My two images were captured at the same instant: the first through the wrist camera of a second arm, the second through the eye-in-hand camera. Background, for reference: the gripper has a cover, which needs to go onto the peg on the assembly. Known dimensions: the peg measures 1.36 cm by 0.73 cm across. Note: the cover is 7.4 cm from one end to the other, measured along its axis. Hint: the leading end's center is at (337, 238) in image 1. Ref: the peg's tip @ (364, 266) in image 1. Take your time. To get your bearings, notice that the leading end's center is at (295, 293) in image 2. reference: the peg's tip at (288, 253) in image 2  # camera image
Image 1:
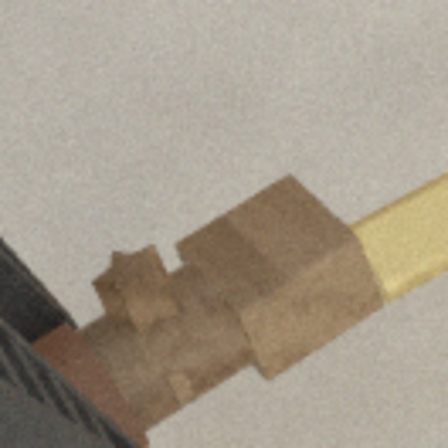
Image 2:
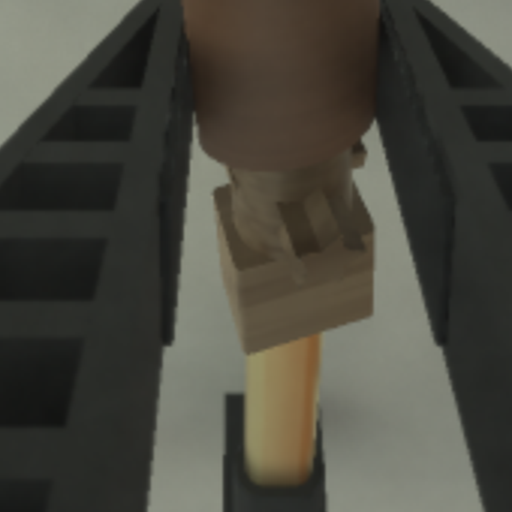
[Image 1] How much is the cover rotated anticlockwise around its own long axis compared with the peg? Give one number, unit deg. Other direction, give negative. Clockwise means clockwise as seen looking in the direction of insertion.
+15.5
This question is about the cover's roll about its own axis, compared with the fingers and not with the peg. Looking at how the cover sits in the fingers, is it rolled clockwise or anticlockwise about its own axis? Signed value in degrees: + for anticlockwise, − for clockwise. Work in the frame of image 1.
+15.4
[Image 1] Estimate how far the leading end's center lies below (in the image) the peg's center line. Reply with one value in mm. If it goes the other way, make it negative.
-5.2
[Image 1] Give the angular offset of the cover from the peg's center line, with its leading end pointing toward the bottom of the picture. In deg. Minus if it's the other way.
-3.8
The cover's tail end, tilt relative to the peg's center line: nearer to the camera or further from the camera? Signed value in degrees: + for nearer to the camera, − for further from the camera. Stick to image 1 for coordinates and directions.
+0.2
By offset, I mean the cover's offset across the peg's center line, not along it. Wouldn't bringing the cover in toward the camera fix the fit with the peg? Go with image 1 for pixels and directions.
No
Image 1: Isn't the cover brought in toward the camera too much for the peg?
Yes
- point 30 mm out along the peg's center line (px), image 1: (176, 369)
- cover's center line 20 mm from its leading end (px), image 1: (214, 316)
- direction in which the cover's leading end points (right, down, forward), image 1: [0.80, -0.49, 0.33]
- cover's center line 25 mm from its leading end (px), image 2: (290, 180)
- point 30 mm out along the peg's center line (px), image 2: (294, 125)
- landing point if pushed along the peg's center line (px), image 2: (294, 306)
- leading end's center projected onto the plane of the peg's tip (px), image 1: (356, 228)
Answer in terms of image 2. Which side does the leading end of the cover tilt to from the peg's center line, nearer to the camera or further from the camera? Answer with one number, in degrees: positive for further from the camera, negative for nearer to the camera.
-1.6
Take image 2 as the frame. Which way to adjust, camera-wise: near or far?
Far.
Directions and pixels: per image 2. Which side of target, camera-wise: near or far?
Near.
